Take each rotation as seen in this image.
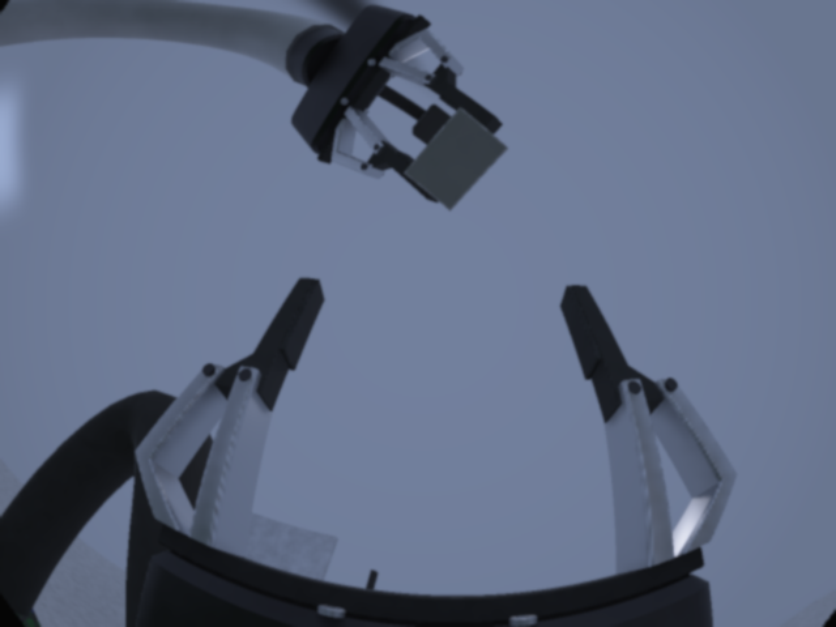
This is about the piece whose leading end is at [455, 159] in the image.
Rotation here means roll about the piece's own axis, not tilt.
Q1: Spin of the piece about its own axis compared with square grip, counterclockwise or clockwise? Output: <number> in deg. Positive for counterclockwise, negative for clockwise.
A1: -2.5
